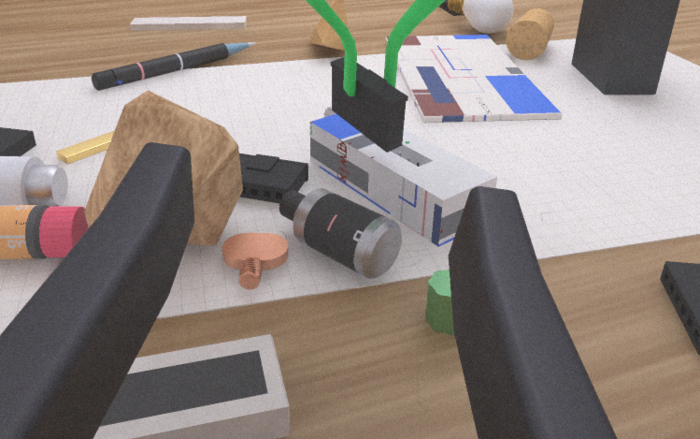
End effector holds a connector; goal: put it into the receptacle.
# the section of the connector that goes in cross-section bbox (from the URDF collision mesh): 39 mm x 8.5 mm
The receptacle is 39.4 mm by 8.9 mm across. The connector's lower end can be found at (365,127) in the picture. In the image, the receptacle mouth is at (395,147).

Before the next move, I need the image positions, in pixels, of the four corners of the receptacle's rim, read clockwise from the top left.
(360,134), (375,129), (433,160), (418,166)
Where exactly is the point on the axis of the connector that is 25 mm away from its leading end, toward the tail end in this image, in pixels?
(367,78)
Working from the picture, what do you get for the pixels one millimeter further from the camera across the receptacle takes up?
1.0
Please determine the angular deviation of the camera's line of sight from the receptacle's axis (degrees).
63 degrees
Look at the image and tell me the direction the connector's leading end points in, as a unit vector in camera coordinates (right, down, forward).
[0.00, 0.78, 0.63]
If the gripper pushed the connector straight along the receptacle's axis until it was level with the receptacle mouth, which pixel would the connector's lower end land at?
(365,150)
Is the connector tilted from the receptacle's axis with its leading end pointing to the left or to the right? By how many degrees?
Left, 1 degree
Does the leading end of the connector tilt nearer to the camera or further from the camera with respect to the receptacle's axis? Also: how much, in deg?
Further, 10 degrees
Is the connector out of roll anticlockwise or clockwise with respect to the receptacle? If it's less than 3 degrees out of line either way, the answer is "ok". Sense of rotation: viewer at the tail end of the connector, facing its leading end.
ok
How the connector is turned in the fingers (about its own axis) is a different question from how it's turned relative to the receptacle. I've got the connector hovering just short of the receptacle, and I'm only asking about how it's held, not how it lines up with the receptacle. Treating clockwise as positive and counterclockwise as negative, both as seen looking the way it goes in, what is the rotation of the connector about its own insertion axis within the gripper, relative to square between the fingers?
-24°
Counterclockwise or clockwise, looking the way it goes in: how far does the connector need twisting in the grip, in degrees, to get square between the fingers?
clockwise, 24 degrees
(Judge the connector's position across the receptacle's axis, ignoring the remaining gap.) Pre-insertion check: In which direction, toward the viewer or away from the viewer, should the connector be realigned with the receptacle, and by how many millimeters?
Away from the viewer, 4.4 mm
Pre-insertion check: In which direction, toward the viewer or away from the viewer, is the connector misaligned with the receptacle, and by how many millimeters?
Toward the viewer, 4.4 mm
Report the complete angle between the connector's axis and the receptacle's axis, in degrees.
11 degrees
